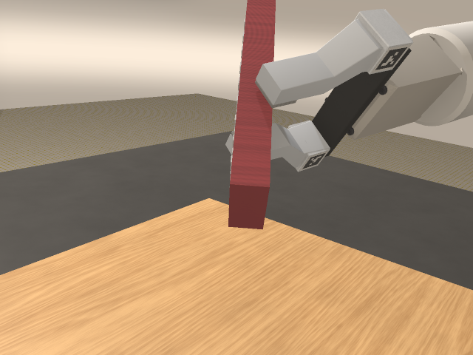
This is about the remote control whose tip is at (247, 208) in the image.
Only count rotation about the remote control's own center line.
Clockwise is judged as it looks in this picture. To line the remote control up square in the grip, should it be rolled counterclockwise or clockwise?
clockwise
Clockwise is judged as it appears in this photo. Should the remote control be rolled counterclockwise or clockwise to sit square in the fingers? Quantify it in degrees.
15° clockwise
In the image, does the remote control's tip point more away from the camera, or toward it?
toward
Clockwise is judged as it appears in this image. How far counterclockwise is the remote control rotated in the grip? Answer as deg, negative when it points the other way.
+15
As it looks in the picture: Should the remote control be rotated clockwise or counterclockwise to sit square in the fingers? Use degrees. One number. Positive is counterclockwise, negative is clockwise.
-15
